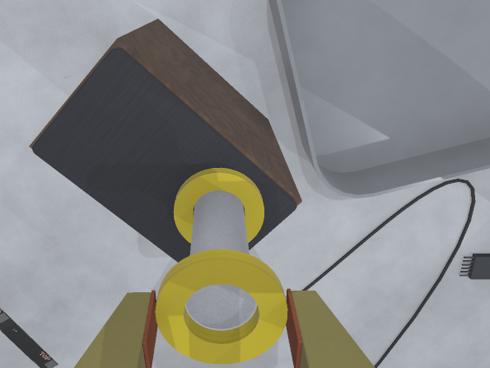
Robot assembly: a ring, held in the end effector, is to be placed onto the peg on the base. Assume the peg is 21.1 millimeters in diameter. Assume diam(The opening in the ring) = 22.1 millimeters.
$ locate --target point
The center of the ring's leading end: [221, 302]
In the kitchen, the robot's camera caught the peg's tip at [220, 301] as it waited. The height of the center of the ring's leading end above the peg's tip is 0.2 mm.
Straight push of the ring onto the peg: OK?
Yes. It's lined up and straight, so push it straight on.
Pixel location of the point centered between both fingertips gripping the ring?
[221, 304]
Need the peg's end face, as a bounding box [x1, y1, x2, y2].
[185, 273, 255, 328]
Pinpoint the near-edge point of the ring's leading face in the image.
[220, 248]
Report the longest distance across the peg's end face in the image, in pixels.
69 px
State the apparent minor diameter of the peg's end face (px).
55 px
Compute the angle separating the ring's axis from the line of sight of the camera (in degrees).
42.1°
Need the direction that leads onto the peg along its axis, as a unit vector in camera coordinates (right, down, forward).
[0.02, -0.34, 0.94]
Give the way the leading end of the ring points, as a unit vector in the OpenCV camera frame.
[0.02, -0.34, 0.94]
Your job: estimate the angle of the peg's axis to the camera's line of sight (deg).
42.0°
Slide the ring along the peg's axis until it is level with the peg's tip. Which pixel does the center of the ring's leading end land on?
[221, 301]
